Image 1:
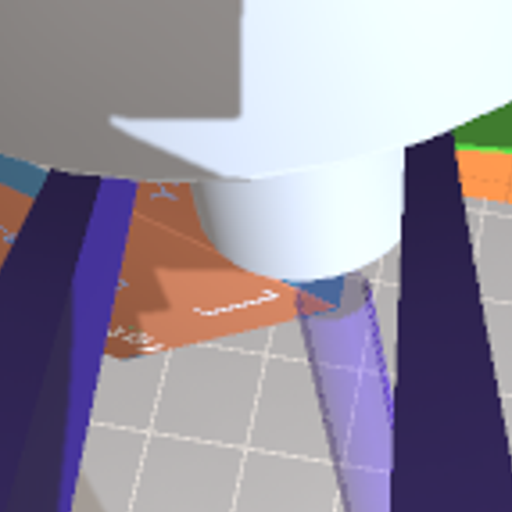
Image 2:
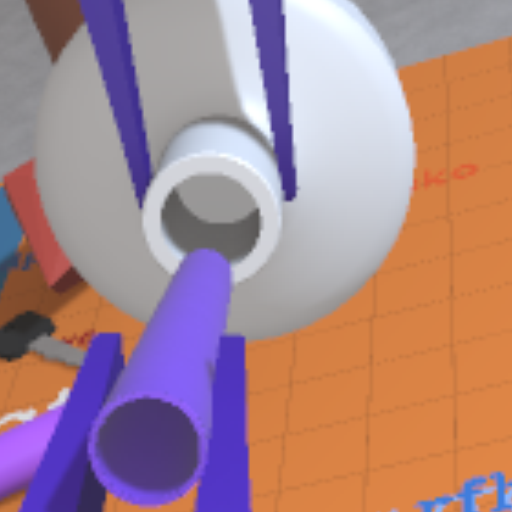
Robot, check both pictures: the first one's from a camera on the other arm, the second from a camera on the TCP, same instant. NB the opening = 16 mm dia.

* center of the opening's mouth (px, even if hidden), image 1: [311, 189]
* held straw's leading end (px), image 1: [332, 293]
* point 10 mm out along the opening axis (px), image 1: [322, 252]
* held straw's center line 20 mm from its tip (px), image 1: [359, 418]
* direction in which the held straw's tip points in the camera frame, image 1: [-0.11, -0.80, -0.59]
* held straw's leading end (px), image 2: [204, 277]
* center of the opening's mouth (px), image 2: [210, 222]
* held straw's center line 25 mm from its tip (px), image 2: [198, 295]
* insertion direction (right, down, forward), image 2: [-0.02, -0.38, 0.93]
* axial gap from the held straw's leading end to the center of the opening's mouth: 21.2 mm
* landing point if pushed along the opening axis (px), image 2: [213, 240]
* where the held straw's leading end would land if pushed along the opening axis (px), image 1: [310, 167]
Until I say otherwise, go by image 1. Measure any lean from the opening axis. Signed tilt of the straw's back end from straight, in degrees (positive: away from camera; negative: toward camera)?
-11°
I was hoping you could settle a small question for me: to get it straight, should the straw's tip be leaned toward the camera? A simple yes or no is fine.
Yes
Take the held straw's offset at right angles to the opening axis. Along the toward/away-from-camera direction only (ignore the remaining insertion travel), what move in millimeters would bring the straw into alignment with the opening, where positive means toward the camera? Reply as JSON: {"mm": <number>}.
{"mm": 2.9}
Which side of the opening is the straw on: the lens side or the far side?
the far side
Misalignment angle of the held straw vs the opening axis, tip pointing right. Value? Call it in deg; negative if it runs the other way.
-2
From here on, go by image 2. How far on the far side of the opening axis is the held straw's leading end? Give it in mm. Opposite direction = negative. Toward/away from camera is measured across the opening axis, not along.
2.7
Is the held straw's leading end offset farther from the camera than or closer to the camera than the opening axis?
farther
